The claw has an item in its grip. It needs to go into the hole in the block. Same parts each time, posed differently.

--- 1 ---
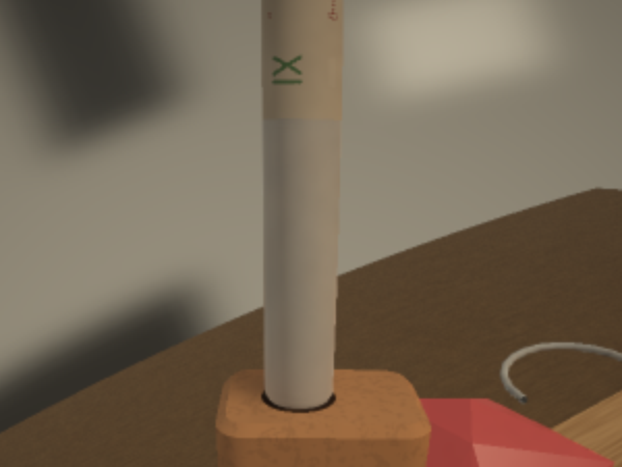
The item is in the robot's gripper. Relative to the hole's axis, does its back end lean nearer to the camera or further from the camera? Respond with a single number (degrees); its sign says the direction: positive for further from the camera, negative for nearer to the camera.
0
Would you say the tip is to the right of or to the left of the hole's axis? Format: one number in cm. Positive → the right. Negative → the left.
0.00
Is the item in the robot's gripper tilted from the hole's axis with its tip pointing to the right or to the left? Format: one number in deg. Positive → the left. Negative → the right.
0
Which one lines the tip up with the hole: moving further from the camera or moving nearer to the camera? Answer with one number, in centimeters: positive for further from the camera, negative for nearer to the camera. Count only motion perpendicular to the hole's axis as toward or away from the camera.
0.00

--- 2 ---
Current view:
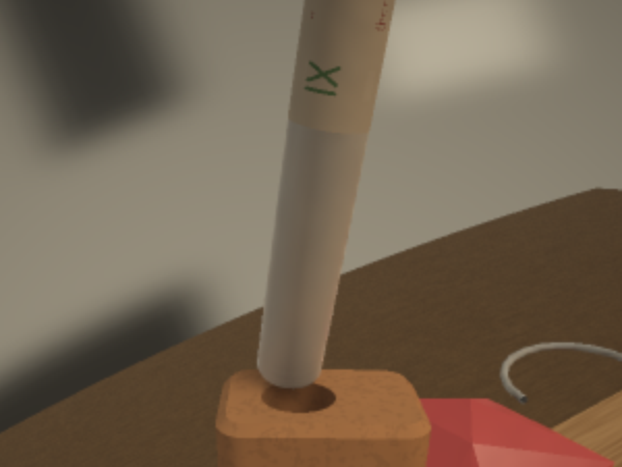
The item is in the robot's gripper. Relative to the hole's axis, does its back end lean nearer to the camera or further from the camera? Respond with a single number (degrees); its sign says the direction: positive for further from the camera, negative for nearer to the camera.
-15
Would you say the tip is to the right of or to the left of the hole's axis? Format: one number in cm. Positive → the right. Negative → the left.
-0.17
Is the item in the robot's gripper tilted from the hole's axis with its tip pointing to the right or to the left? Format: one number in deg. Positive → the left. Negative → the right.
7
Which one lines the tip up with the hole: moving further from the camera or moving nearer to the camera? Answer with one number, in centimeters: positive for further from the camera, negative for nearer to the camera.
-0.72

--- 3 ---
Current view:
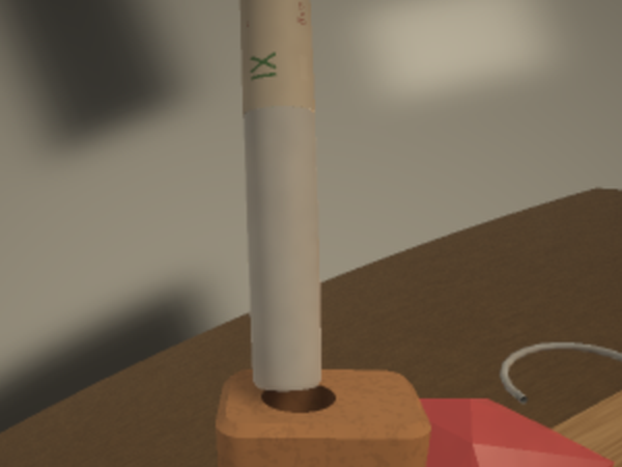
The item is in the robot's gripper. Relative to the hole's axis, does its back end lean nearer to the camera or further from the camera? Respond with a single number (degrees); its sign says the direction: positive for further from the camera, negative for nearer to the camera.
14
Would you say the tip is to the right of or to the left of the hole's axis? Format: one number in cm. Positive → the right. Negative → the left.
-0.18
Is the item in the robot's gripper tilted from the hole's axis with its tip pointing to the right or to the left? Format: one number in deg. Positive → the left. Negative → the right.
-2
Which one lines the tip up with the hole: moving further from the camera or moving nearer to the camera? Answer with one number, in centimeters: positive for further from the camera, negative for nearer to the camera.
0.06

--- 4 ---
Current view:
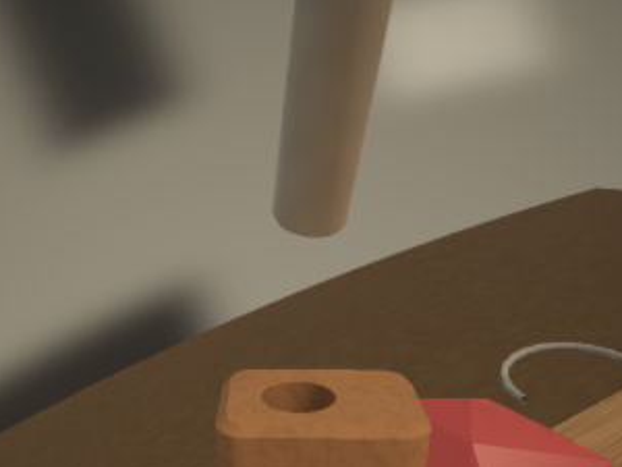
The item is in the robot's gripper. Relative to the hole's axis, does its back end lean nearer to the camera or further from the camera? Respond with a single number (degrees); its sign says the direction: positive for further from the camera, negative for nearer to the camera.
-26
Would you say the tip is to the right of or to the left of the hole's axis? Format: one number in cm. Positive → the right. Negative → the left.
0.12
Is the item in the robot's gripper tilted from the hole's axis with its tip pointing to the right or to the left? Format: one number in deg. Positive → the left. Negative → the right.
6
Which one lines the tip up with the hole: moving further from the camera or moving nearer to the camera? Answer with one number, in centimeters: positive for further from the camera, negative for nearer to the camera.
0.08
